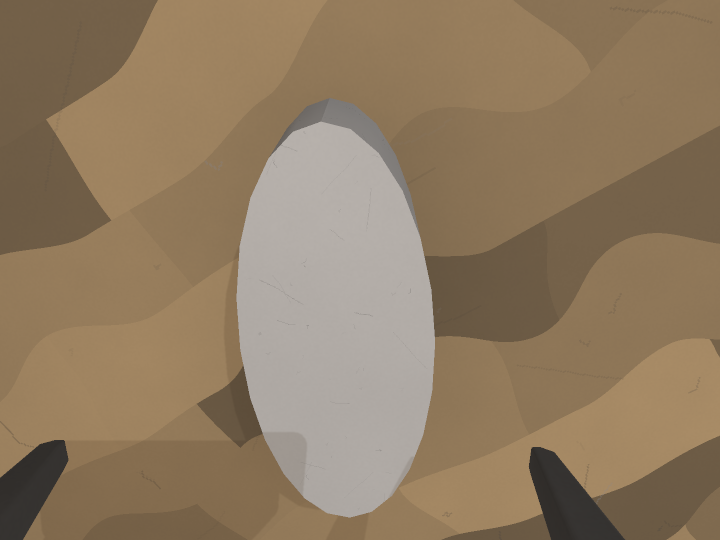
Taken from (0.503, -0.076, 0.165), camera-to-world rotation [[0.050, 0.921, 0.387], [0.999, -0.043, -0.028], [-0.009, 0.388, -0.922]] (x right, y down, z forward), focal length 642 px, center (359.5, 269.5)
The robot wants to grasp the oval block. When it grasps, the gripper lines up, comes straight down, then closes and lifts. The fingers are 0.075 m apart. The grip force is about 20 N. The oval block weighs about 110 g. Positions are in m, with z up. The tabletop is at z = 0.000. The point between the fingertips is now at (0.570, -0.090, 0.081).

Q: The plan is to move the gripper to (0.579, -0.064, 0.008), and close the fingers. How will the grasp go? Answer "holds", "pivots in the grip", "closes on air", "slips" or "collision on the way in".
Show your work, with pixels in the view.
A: Open fingertips: (283, 300) and (561, 304)
Their height above the table: 0.008 m
Way in: a finger hits the oval block at (264, 354).
Answer: collision on the way in
